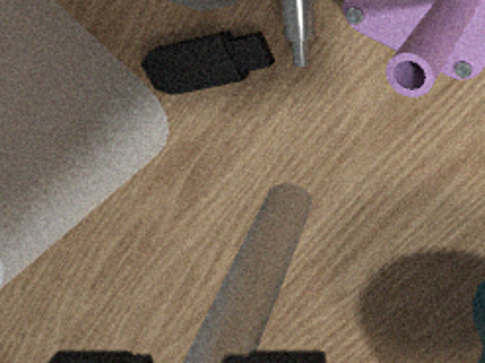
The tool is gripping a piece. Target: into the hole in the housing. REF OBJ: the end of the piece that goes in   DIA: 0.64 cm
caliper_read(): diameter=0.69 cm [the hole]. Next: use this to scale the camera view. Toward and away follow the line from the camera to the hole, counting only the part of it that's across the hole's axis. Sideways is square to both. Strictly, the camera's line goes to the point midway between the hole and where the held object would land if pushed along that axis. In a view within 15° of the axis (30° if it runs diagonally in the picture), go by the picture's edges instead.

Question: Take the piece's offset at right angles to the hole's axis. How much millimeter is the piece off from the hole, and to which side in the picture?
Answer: 4.4 mm to the left

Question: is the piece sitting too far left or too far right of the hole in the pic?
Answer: too far left

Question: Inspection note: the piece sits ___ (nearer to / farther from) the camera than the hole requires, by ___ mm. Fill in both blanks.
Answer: Nearer to, 1.0 mm

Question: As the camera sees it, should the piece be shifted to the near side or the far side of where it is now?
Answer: the far side

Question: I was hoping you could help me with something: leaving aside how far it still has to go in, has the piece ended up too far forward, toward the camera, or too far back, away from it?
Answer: forward

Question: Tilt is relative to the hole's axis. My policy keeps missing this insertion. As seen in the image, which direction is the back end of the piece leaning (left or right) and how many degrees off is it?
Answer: Right, 9.2 degrees

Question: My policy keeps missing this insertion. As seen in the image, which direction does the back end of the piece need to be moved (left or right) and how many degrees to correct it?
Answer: Left, 9.2 degrees

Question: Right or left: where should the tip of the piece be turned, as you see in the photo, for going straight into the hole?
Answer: right
